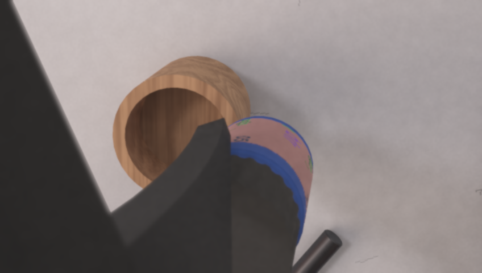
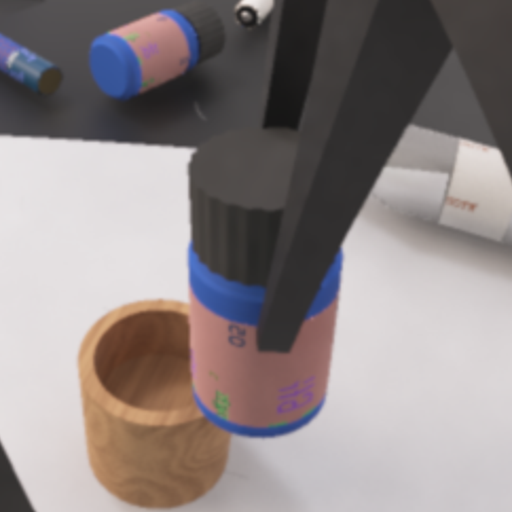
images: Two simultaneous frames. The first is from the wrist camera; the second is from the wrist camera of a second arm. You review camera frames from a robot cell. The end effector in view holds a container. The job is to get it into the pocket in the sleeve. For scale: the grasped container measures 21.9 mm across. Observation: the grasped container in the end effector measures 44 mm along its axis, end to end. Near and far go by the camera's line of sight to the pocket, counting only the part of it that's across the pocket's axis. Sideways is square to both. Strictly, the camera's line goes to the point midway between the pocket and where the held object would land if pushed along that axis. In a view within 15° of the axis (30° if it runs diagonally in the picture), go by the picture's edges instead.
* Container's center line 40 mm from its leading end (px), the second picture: (267, 189)
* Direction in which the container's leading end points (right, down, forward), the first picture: [0.18, -0.22, 0.96]
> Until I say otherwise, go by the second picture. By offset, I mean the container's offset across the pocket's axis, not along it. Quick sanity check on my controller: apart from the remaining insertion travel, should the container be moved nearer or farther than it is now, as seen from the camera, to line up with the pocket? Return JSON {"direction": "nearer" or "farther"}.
{"direction": "farther"}
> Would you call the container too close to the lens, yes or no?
Yes
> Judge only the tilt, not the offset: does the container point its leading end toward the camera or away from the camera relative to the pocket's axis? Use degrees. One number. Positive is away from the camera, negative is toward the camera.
-4.7
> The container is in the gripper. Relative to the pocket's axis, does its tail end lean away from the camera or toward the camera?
Away
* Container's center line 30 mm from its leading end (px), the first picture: (236, 214)
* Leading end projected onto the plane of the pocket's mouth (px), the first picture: (262, 159)
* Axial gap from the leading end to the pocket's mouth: 3.2 mm
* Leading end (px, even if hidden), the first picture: (262, 164)
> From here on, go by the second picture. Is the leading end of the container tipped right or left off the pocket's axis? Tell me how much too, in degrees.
Right, 4.4 degrees
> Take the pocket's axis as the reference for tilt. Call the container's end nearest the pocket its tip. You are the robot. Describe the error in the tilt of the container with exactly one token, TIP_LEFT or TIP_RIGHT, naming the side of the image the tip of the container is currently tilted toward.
TIP_RIGHT
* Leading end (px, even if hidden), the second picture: (259, 394)
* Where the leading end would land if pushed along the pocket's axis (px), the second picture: (257, 405)
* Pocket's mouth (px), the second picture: (159, 357)
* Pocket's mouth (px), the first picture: (176, 139)
